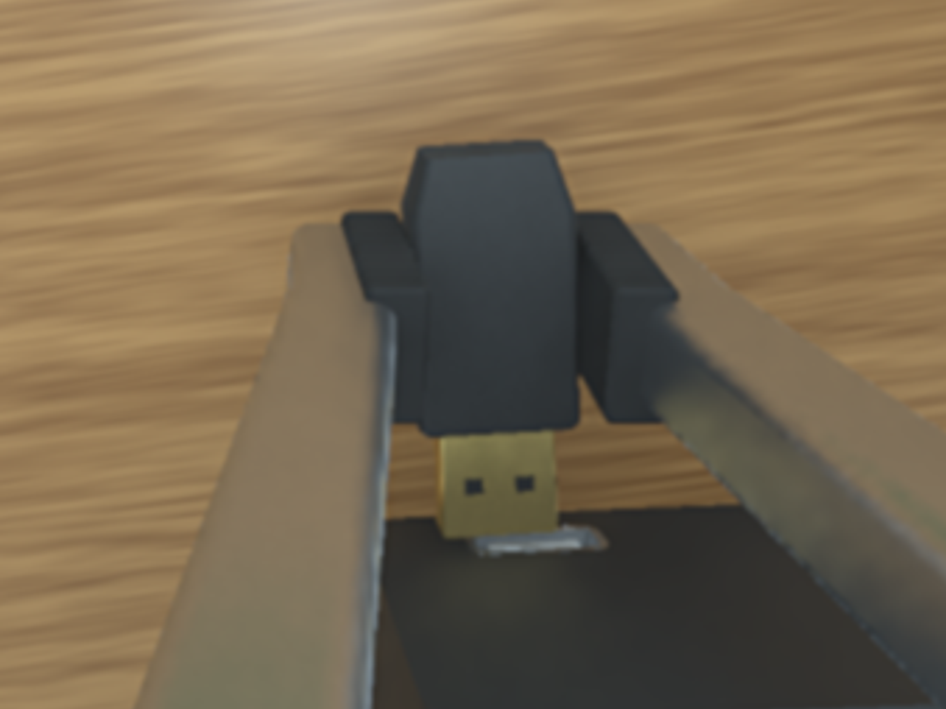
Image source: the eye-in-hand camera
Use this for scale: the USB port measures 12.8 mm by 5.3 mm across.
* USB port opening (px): x=535, y=540
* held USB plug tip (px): x=496, y=527
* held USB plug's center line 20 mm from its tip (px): x=490, y=346
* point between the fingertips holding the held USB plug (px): x=476, y=272
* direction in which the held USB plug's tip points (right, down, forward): [0.06, 0.99, 0.15]
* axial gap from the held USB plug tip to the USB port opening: 1.4 mm
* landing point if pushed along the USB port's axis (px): x=497, y=540
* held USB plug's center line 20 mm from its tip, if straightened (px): x=491, y=342
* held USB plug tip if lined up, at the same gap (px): x=534, y=526
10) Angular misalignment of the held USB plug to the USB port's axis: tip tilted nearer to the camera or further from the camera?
further
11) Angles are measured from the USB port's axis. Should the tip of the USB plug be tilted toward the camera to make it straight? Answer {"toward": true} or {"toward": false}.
{"toward": true}
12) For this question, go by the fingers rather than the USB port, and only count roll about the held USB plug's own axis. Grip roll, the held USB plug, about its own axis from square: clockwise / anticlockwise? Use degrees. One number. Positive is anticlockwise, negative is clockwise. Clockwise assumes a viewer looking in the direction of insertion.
0
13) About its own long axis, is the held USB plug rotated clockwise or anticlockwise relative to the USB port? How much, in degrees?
0°
